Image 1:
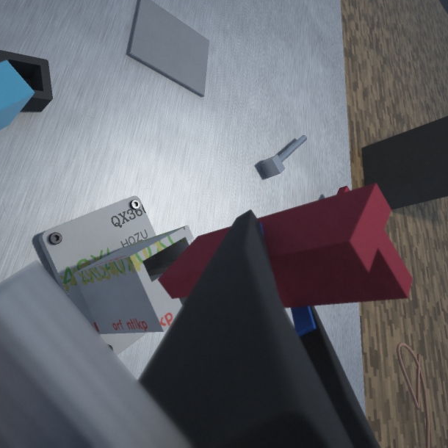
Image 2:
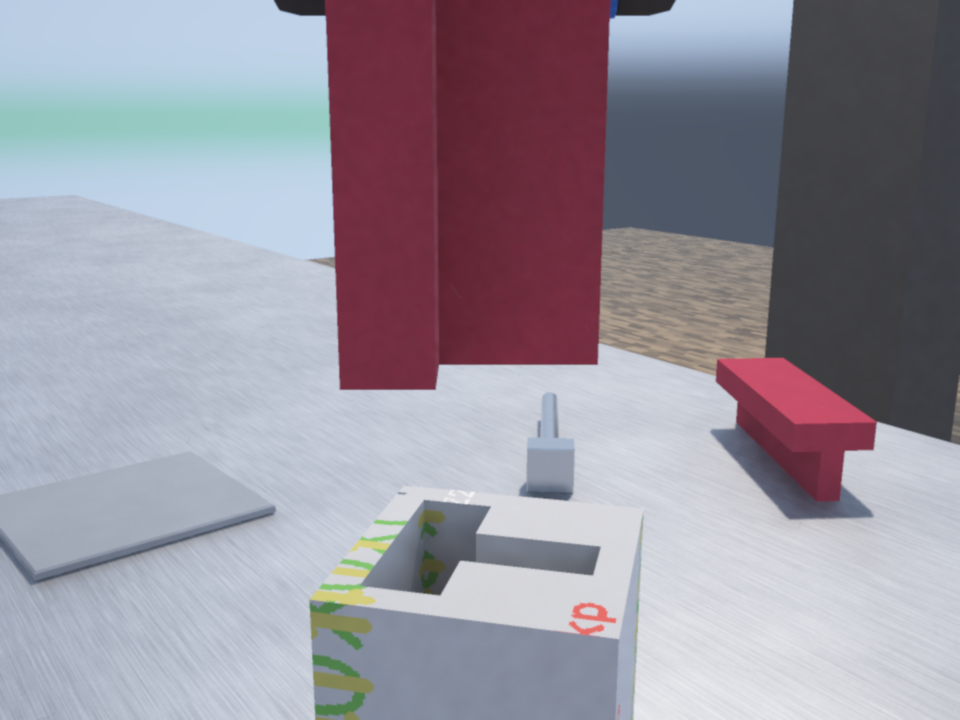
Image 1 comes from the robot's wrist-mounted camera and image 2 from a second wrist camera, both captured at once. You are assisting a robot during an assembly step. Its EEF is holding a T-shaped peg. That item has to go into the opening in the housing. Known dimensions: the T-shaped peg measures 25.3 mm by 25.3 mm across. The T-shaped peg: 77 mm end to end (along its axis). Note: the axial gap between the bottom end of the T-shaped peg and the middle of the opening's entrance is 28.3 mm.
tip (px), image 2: [474, 356]
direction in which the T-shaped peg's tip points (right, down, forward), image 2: [0.00, 0.97, 0.26]
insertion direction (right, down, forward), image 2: [0.00, 0.97, 0.26]
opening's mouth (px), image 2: [493, 549]
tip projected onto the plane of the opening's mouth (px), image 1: [157, 289]
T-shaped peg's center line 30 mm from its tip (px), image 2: [474, 61]
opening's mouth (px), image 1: [176, 274]
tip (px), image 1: [197, 282]
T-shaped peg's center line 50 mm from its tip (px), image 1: [302, 264]

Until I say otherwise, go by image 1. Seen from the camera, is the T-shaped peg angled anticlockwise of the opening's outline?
Yes

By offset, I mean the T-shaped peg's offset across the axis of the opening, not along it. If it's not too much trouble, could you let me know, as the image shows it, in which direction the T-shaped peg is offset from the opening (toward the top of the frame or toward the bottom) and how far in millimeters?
Toward the bottom of the frame, 4.6 mm

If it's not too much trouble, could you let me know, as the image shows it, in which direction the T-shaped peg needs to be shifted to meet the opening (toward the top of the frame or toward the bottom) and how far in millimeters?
Toward the top of the frame, 4.6 mm
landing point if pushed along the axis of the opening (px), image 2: [474, 595]
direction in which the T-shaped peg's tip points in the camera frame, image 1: [-0.69, 0.29, 0.66]
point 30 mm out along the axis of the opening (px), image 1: [220, 265]

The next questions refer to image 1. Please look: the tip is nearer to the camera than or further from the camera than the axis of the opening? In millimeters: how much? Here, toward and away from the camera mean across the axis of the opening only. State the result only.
nearer, 11.3 mm

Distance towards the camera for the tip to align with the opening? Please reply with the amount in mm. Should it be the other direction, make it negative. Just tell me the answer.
-11.3
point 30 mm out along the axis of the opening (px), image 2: [494, 316]
